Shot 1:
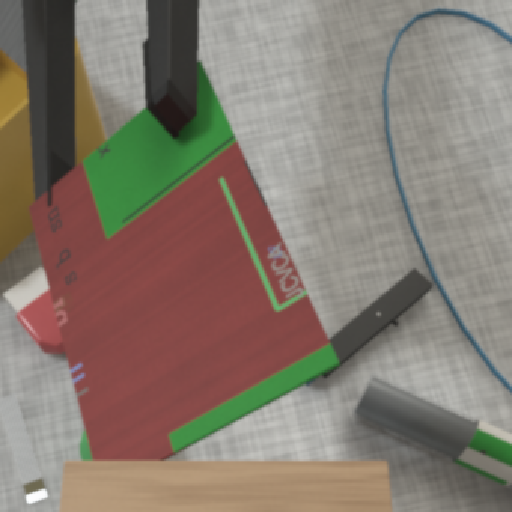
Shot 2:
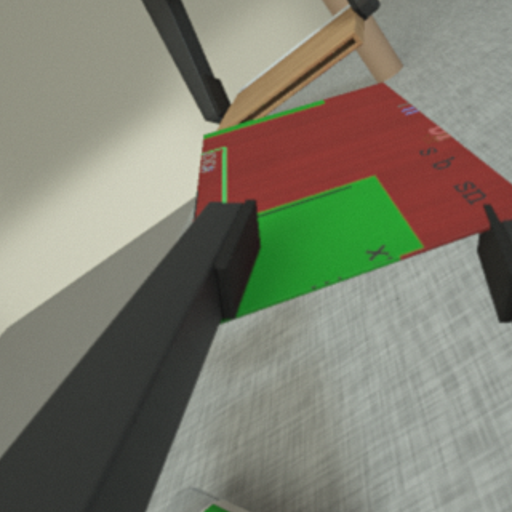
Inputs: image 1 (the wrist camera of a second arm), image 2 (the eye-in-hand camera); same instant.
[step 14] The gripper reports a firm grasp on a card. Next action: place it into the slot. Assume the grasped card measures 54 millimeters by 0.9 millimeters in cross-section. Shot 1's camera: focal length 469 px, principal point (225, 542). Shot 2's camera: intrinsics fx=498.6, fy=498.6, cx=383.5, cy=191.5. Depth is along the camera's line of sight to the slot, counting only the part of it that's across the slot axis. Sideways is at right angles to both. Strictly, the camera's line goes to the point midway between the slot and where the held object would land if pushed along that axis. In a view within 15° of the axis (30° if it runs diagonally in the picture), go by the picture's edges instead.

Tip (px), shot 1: (209, 434)
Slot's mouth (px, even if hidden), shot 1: (225, 465)
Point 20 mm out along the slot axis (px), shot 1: (225, 369)
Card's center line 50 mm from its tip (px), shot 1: (145, 247)
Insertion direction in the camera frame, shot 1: [0.00, 0.97, -0.26]
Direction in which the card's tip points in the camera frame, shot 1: [0.30, 0.91, -0.28]
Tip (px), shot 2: (296, 108)
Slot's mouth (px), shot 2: (283, 93)
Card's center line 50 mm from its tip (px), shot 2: (326, 173)
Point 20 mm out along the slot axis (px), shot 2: (272, 122)
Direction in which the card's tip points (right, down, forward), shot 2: [-0.28, -0.41, 0.87]
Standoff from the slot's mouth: 8 mm
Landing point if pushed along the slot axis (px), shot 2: (299, 97)
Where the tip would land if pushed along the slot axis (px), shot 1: (209, 473)
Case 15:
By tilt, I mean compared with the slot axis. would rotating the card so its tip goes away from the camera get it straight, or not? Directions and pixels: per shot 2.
no
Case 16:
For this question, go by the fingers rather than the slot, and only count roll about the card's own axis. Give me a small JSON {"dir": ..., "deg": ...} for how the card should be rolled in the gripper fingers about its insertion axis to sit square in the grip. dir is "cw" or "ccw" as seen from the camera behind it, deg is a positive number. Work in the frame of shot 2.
{"dir": "cw", "deg": 14}
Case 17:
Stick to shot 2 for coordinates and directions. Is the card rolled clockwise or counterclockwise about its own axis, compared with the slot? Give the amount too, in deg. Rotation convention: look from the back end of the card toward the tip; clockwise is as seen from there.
Clockwise, 25°
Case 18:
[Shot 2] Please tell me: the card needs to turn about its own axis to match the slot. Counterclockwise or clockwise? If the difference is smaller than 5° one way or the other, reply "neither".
Counterclockwise
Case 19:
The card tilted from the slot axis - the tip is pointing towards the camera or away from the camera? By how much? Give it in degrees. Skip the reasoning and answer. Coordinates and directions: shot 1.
Towards, 3°
